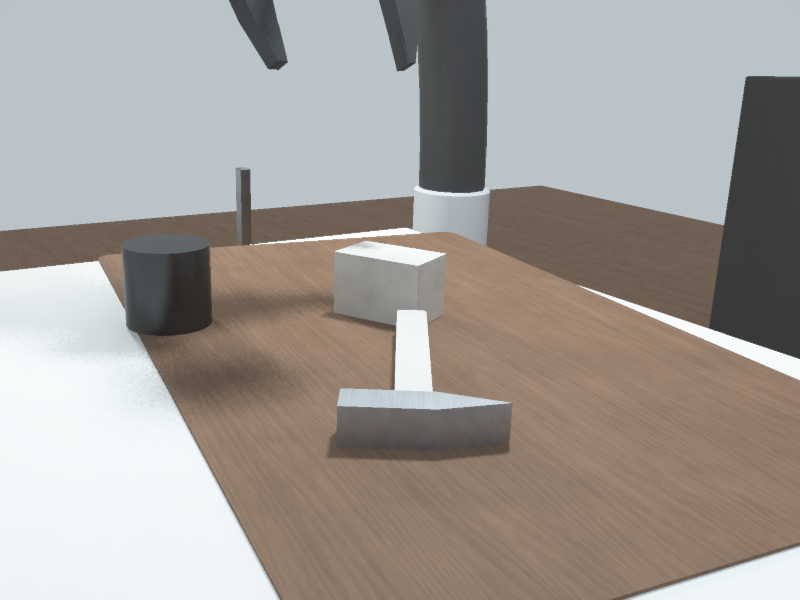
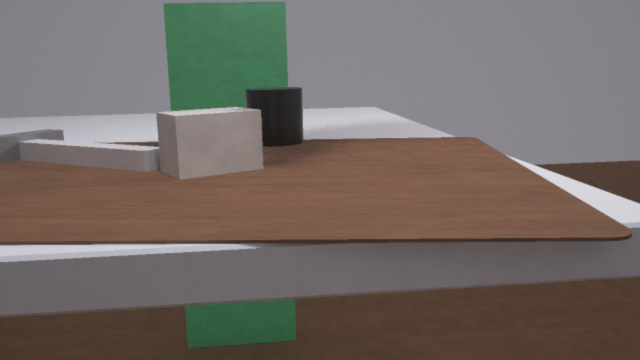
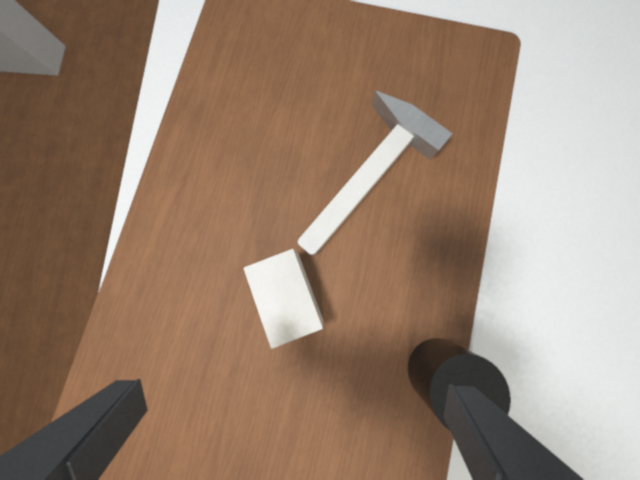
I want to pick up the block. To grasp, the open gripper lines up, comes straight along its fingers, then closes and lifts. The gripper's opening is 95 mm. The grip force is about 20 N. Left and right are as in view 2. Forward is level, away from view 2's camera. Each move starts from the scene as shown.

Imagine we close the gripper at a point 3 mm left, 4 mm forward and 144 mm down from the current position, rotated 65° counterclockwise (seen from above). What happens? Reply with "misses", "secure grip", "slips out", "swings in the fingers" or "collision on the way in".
slips out

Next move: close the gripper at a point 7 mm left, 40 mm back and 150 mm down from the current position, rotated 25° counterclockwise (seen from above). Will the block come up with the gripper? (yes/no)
yes

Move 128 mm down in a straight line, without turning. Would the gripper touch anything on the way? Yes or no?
No
